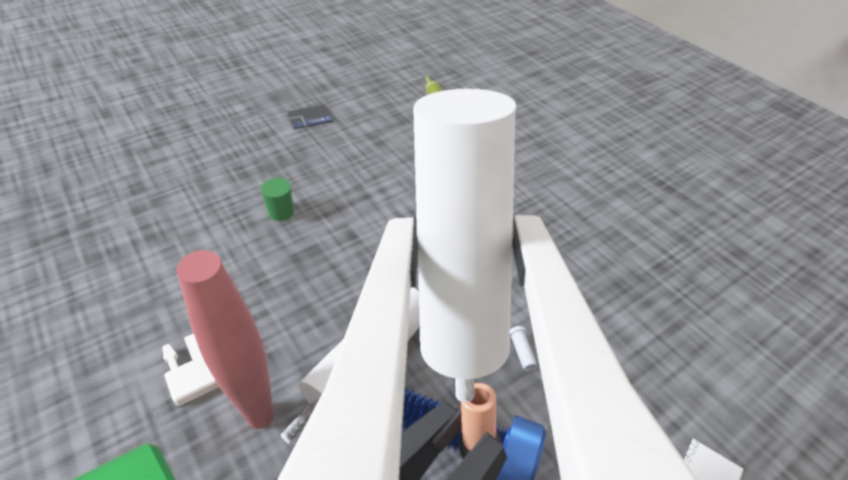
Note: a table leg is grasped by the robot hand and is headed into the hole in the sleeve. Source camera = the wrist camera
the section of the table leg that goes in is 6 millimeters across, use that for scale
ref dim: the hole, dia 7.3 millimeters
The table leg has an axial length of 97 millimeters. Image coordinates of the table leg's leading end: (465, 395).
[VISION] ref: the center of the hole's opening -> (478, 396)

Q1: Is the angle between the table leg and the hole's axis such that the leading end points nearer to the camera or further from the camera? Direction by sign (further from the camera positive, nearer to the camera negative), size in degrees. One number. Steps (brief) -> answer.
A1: If it were straight, the table leg would be seen about 38° from end-on
It's seen about 41° from end-on
Its rear end leans 41 - 38 = 3° further from the camera, so its leading end points nearer to the camera
So: -3

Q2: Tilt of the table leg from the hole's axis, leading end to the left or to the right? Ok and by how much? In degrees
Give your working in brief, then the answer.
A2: Leading end at (465, 395)
50 mm back along its center line: (464, 271)
If it were straight, that would be at (460, 276)
The difference has a component of 4.6 px to the right
At about 3.67 px/mm, that's 4.6 / 3.67 = 1.3 mm
Its rear end leans asin(1.3 / 50) = 1° that way, so its leading end points to the left
So: 1 degree left

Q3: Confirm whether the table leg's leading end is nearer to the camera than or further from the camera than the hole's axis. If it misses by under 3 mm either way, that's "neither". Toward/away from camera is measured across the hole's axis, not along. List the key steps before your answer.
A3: Leading end at (465, 395), hole at (478, 396)
Gap along the axis ≈ 3.0 mm
Pushed straight in, it lands at (465, 401)
Its miss has a component of 4.7 px nearer to the camera
Scale that way ≈ 2.5 px/mm
Offset = 4.7 / 2.5 = 1.9 mm
So: neither
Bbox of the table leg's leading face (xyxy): [456, 388, 474, 402]
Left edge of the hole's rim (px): (467, 396)
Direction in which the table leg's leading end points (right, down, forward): [0.04, 0.84, 0.54]
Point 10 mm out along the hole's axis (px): (478, 376)
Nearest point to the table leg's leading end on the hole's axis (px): (478, 390)
